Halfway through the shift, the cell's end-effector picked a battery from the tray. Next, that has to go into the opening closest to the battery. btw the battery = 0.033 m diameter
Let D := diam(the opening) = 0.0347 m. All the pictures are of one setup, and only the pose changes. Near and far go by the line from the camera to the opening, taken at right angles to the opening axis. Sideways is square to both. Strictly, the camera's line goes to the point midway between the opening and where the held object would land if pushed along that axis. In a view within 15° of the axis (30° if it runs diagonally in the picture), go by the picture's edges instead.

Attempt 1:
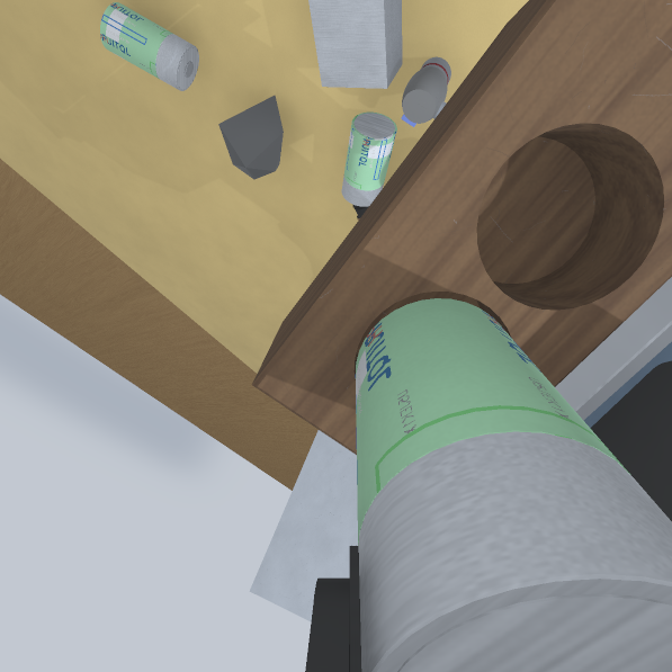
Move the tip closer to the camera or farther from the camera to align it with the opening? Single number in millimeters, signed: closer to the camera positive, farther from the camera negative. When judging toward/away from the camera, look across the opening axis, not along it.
-1
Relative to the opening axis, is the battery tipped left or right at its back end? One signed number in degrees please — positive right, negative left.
-1
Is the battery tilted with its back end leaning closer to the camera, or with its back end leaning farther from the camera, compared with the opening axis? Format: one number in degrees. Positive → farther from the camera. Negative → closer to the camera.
3

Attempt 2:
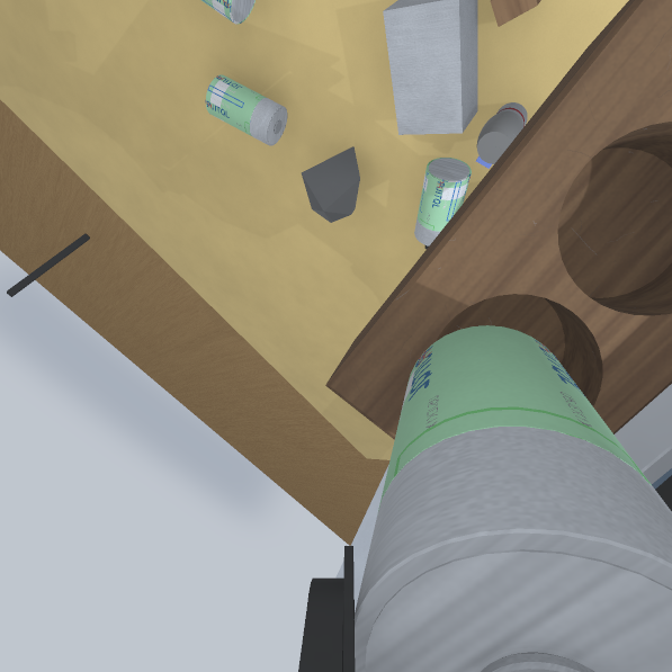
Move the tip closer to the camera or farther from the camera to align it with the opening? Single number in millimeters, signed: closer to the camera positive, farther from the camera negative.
2
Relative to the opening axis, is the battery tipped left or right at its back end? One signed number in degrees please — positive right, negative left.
-4
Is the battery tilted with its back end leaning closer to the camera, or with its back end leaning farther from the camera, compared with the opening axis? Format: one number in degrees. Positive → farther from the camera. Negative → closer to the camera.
1

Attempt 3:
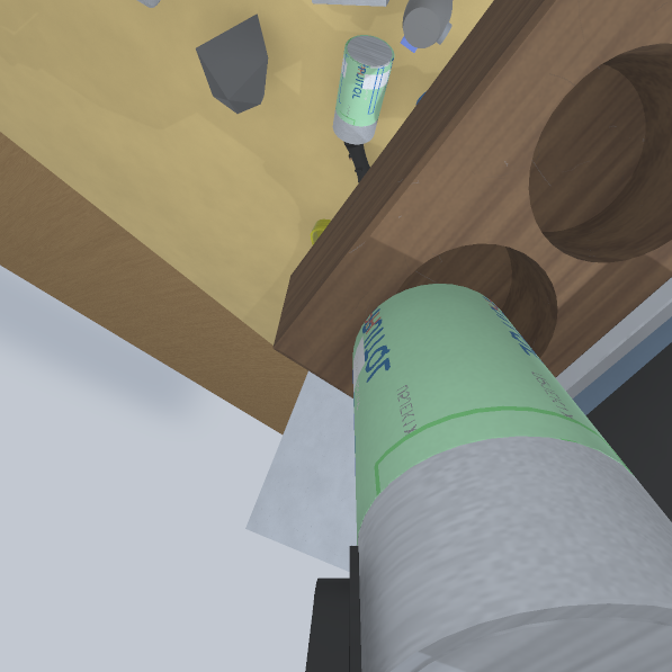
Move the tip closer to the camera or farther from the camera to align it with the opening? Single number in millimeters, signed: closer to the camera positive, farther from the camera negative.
2
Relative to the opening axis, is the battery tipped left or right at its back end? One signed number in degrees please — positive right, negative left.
-2
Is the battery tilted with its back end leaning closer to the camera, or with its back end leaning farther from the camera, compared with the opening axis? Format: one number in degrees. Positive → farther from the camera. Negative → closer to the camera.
-1
